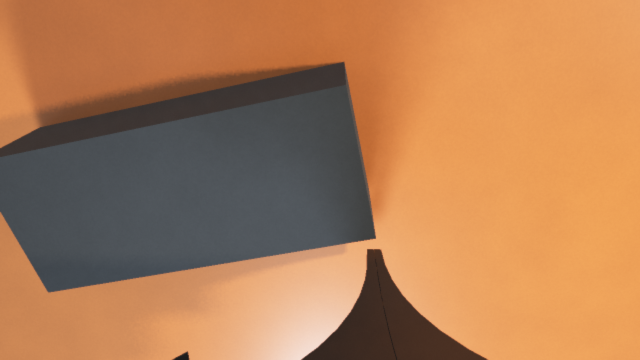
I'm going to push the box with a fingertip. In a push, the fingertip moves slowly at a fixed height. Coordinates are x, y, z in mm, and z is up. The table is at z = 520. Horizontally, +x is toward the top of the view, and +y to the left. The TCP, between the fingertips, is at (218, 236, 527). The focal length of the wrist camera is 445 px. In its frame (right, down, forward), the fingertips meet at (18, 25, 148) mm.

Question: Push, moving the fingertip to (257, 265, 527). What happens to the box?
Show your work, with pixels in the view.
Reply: The push goes from (373, 254) to (281, 142).
In the view, it goes mostly up.
The center of mass is at (194, 178). Projected to the push's height, it's at (201, 168).
The push's line passes right of the center of mass.
Pushing up, right of the center of mass, turns it counterclockwise.
Answer: It slides, and turns counterclockwise by about 25° (seen from above).

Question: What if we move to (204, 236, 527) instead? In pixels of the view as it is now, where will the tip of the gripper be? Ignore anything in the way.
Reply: (371, 287)

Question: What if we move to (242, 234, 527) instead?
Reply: (383, 190)

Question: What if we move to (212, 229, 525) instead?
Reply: (393, 265)
